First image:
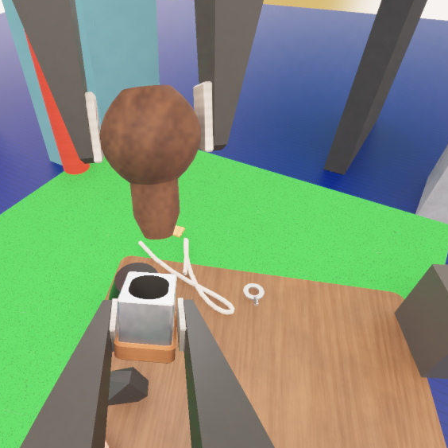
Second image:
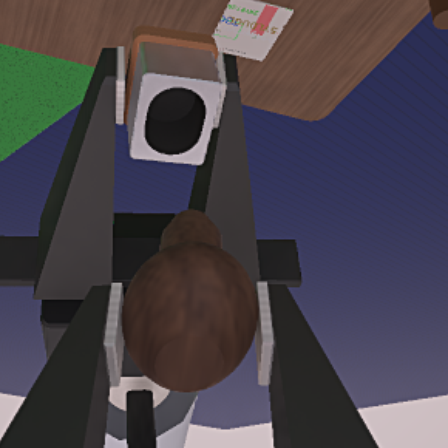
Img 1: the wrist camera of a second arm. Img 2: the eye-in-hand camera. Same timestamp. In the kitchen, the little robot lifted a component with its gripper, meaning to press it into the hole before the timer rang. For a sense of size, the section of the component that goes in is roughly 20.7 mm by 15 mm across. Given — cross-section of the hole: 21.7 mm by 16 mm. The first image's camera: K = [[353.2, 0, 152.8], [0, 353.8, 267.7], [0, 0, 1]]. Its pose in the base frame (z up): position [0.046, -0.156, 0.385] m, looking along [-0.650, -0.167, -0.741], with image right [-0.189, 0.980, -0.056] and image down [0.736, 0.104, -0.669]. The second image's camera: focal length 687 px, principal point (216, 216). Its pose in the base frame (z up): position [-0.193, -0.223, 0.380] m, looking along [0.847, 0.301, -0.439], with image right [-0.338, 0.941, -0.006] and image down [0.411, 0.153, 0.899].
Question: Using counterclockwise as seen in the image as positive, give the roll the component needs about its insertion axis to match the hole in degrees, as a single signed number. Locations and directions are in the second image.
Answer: -4
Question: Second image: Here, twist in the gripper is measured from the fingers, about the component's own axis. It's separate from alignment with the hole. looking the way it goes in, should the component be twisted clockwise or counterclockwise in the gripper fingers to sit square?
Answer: counterclockwise
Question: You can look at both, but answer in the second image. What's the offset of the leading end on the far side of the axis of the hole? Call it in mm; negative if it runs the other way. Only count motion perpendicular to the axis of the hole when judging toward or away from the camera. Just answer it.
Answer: 15
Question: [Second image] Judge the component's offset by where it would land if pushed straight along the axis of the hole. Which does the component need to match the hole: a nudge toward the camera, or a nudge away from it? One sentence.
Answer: It needs a nudge toward the camera.
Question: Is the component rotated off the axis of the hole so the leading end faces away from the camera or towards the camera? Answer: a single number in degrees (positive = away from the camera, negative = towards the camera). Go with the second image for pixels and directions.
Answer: 2
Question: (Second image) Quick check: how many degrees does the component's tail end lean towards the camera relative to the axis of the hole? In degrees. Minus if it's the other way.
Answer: 2
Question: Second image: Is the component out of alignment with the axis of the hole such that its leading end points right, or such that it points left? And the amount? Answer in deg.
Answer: right, 6°
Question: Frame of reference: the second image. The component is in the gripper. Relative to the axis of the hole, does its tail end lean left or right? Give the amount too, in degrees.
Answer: left, 6°
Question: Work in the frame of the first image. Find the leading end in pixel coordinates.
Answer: (158, 233)
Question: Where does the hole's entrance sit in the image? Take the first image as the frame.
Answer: (149, 286)
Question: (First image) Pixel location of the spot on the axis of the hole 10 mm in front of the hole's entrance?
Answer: (149, 263)
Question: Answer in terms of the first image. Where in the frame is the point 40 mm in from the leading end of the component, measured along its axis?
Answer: (147, 101)
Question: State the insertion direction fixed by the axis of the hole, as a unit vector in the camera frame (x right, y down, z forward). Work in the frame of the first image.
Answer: [-0.03, 0.91, 0.40]
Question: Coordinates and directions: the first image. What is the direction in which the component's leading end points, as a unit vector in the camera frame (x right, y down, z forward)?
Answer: [0.09, 0.92, 0.39]
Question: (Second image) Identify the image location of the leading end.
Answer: (190, 229)
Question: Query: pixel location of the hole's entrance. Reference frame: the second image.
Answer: (174, 122)
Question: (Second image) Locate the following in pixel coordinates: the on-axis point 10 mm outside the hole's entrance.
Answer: (178, 143)
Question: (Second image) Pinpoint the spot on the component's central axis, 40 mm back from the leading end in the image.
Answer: (189, 352)
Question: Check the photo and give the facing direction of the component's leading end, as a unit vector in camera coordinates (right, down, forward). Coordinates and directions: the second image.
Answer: [-0.02, -0.63, 0.77]
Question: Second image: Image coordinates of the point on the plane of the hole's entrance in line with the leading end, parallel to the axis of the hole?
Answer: (180, 166)
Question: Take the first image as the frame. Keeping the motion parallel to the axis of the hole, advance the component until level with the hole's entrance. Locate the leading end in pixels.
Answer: (156, 304)
